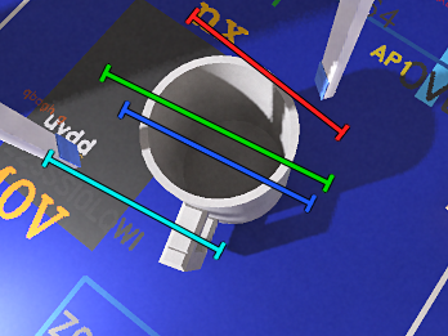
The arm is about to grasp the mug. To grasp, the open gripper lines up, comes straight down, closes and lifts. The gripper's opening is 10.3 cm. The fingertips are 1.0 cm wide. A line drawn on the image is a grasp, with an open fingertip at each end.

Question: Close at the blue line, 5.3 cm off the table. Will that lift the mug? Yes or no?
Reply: Yes
